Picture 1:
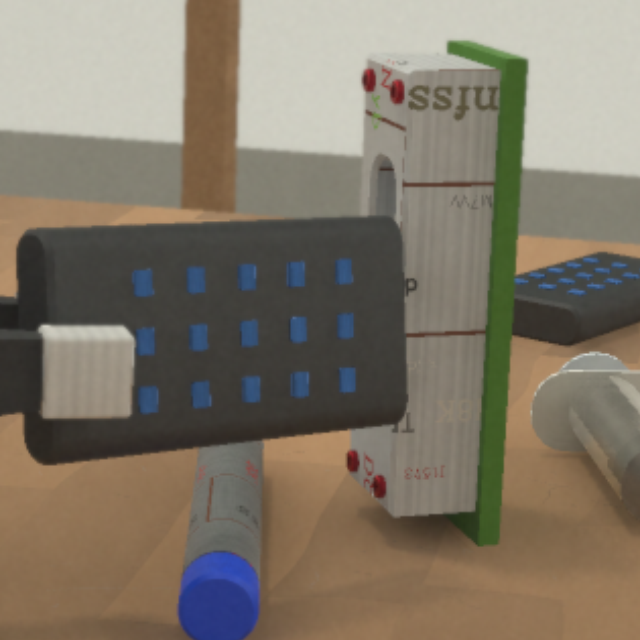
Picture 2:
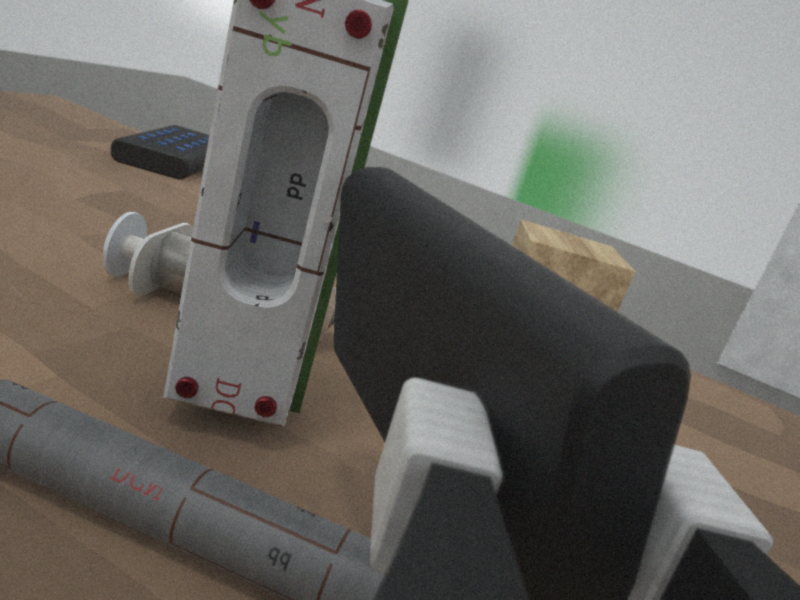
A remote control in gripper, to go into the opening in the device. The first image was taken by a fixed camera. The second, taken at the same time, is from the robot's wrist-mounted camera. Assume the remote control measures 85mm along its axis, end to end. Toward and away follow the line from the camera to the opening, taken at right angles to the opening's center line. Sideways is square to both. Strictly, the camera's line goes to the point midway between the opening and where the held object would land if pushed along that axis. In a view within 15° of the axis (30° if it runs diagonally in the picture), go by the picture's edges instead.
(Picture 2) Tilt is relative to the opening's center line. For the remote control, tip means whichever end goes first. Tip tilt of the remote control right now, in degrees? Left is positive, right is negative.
+18°
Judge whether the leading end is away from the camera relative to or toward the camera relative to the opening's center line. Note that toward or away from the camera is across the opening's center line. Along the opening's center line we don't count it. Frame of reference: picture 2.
Away
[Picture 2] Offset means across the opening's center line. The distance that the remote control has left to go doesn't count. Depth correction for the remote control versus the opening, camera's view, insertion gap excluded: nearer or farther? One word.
nearer
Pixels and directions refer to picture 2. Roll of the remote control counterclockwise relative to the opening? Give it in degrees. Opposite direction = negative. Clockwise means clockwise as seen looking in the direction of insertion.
11
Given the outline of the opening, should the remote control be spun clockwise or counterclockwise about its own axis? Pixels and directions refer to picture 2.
Clockwise
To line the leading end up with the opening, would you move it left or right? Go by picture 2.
Left
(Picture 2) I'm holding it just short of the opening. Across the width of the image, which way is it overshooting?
To the right.
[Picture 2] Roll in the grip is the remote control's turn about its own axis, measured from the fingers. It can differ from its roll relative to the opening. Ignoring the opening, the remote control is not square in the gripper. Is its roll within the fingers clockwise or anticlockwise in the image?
Anticlockwise
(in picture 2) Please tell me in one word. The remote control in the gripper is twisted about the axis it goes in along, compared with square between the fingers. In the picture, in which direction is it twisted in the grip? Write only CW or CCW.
CCW
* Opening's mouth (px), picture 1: (379, 263)
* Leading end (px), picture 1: (388, 319)
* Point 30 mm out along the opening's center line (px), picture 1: (249, 267)
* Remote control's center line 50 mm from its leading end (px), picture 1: (191, 335)
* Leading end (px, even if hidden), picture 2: (366, 269)
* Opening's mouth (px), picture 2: (273, 203)
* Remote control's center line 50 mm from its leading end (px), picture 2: (462, 381)
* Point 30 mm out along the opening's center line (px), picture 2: (243, 241)
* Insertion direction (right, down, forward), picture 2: [-0.01, -0.36, 0.93]
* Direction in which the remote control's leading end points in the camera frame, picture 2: [-0.33, -0.38, 0.86]
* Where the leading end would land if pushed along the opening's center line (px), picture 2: (367, 261)
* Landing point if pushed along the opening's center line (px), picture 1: (412, 319)
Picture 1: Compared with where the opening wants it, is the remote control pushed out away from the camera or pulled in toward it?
Pulled in
